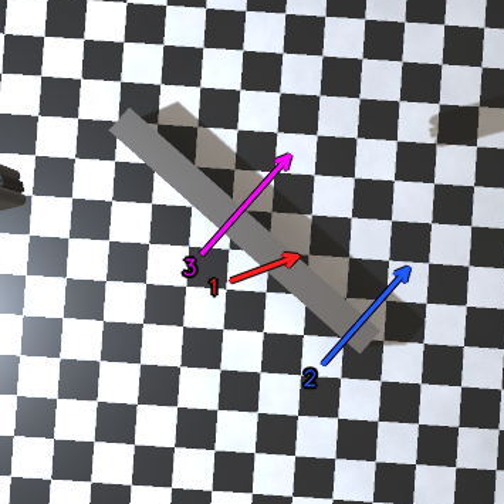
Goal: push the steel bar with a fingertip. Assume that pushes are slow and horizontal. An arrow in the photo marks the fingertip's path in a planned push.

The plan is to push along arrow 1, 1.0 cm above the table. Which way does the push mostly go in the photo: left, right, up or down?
right

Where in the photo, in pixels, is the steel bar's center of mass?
(244, 231)

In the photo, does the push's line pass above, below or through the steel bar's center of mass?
Below it

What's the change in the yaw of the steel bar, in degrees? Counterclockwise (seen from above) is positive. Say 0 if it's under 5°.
16
